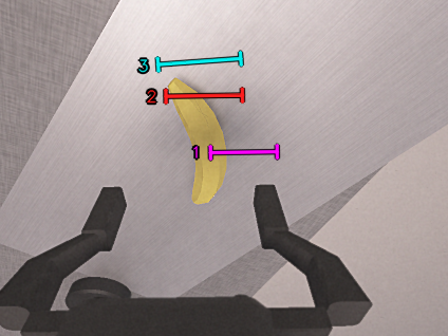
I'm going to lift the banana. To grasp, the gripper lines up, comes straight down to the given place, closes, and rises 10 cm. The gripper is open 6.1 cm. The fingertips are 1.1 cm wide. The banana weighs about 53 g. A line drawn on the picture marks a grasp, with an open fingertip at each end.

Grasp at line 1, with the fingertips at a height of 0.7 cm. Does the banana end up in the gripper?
No
